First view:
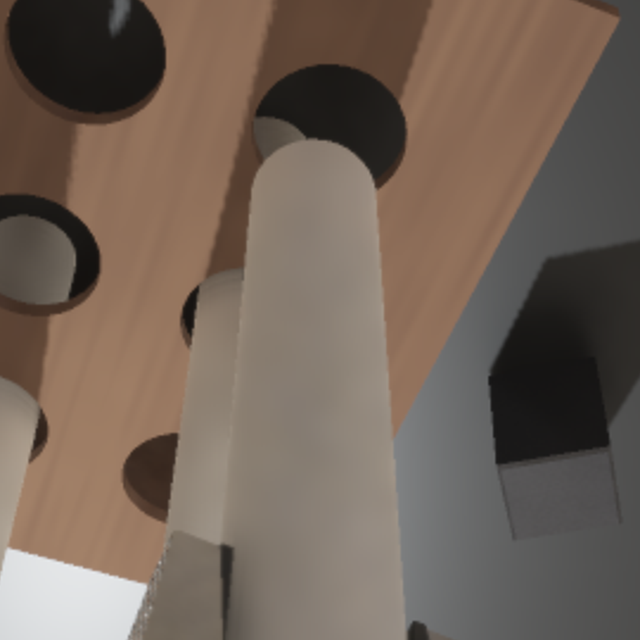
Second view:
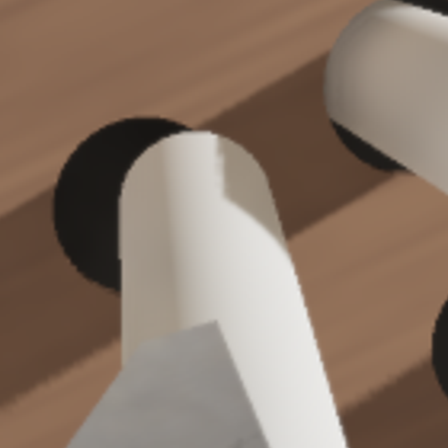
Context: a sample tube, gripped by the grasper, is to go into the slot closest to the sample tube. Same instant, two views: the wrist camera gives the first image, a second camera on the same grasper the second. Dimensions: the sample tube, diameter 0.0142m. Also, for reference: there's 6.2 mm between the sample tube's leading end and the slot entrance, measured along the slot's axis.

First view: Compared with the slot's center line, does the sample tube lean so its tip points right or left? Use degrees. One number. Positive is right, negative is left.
-1
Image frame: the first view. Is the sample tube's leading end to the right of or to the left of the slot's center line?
Left
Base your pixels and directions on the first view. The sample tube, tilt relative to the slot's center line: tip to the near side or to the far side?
Far side
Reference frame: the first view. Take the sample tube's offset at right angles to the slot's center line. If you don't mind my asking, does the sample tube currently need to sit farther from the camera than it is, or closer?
closer
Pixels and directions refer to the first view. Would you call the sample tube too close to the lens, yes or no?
No
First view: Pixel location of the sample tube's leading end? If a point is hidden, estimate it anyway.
(313, 195)
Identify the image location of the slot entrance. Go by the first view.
(329, 136)
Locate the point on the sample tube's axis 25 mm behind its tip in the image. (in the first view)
(312, 301)
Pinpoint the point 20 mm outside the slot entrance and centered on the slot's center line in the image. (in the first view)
(326, 235)
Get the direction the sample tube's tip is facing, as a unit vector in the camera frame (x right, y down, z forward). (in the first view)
[-0.01, -0.60, 0.80]
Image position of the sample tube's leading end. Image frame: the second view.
(195, 204)
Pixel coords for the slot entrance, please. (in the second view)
(145, 209)
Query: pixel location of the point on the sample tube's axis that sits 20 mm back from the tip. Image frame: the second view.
(204, 264)
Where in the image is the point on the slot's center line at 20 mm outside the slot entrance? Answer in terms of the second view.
(174, 250)
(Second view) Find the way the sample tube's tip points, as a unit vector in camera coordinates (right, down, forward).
[-0.07, -0.36, 0.93]
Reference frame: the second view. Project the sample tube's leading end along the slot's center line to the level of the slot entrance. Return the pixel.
(186, 192)
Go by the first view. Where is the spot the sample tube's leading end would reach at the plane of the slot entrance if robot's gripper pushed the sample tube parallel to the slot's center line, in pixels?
(315, 166)
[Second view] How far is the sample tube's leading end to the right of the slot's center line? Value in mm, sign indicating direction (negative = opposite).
4.0
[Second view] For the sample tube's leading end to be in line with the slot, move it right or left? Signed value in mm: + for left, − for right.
4.0
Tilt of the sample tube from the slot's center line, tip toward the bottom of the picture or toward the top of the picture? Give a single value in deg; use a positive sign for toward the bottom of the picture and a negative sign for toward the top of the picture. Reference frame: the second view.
-4
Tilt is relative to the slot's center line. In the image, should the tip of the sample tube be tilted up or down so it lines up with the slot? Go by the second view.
down
